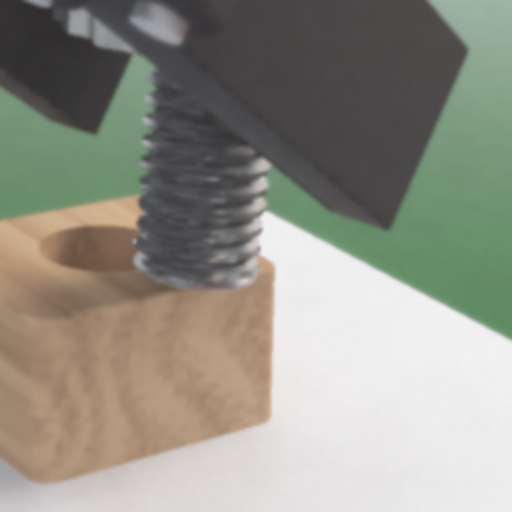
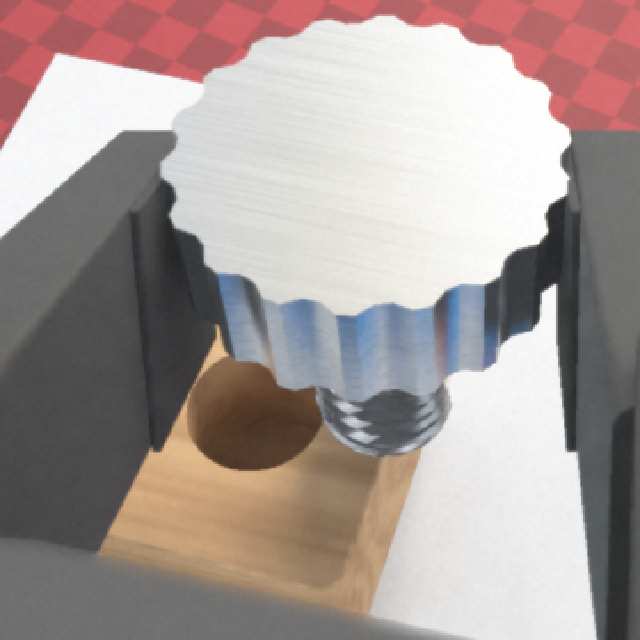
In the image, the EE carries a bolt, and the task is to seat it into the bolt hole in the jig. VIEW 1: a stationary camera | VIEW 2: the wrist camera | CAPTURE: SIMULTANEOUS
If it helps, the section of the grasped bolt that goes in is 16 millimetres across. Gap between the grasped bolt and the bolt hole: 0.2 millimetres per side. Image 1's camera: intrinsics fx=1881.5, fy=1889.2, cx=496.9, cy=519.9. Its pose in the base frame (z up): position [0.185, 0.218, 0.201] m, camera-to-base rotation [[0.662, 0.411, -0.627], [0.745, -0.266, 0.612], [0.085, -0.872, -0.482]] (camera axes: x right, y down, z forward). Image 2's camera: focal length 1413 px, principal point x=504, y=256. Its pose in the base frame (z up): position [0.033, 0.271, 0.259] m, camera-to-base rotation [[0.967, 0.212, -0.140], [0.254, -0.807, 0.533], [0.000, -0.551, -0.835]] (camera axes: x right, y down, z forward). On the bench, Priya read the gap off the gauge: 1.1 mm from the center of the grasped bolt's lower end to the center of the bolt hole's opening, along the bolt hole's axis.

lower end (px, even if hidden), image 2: x=386, y=402
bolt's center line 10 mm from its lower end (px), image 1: x=202, y=194
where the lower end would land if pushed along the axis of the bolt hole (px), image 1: x=195, y=280
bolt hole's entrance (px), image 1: x=103, y=247
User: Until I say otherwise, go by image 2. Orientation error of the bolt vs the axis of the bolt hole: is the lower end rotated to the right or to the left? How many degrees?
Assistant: 3° left
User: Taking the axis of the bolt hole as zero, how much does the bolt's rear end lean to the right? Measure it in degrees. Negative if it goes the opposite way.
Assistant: +3
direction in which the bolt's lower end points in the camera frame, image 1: [-0.16, 0.90, 0.41]
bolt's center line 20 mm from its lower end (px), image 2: x=378, y=298
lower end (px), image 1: x=195, y=271
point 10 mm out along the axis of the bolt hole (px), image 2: x=243, y=366
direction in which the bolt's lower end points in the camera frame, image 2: [-0.02, 0.63, 0.77]
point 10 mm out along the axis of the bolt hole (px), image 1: x=102, y=173
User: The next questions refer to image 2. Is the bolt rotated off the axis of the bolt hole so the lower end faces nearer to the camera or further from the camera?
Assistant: nearer
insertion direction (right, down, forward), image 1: [-0.08, 0.87, 0.48]
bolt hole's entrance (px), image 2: x=256, y=407
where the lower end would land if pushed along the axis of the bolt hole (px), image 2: x=387, y=406
